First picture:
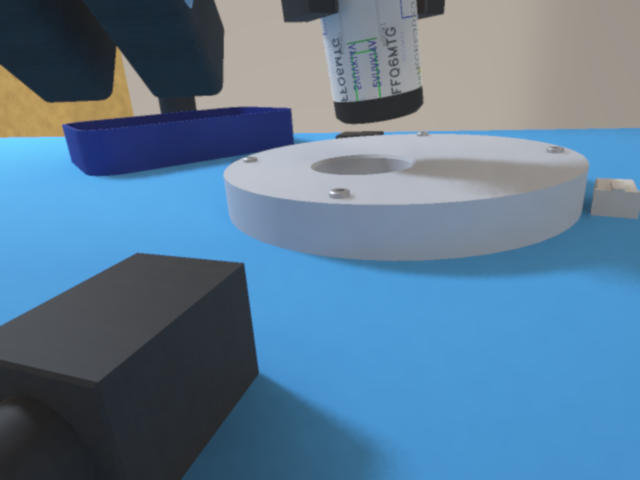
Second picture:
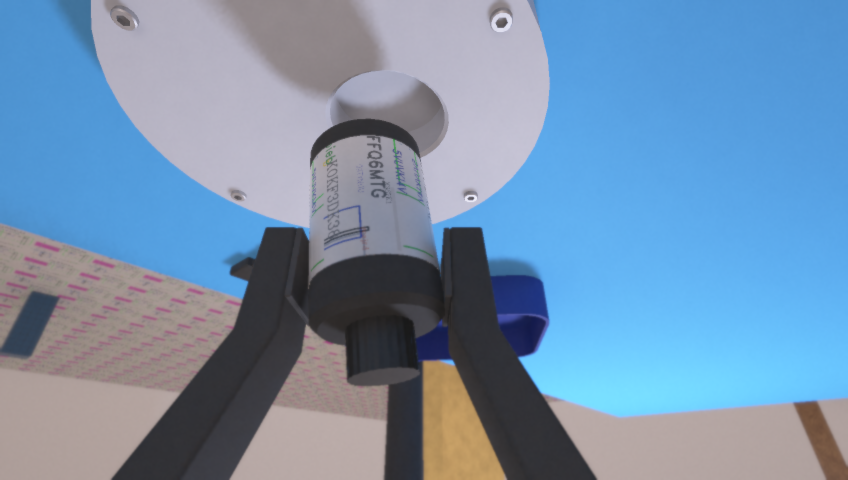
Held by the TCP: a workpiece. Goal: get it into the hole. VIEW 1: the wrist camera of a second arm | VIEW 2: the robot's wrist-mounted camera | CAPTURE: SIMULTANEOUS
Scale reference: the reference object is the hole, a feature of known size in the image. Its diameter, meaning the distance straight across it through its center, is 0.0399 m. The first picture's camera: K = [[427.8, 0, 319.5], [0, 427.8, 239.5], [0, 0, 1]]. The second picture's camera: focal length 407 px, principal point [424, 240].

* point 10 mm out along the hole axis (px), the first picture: [361, 138]
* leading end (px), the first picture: [379, 114]
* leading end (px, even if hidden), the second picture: [365, 155]
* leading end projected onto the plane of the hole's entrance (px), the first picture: [380, 162]
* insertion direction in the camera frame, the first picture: [0.06, 0.93, 0.36]
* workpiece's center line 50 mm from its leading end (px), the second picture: [377, 302]
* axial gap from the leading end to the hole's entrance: 19 mm
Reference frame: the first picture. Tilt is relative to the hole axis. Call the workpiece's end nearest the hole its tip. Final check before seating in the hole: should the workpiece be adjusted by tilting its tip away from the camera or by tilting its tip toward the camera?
It should be adjusted by tilting its tip 4.4° toward the camera.
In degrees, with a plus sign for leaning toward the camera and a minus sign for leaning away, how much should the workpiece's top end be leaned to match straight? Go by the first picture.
-4.4°
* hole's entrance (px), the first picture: [362, 163]
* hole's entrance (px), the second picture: [387, 122]
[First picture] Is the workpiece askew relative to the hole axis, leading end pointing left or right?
right
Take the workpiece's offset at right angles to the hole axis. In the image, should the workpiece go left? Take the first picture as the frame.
Yes
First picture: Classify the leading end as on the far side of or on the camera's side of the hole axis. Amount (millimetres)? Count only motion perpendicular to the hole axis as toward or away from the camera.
0 mm
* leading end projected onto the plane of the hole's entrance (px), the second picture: [369, 113]
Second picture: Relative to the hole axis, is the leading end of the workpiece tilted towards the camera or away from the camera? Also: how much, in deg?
away, 1.2 degrees
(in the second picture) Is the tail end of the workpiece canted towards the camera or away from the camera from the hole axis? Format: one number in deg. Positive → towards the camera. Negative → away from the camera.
1.2
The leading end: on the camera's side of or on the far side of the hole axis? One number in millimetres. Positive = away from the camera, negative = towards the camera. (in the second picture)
-3
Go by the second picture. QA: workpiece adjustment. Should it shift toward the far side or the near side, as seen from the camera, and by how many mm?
Far side, 3 mm
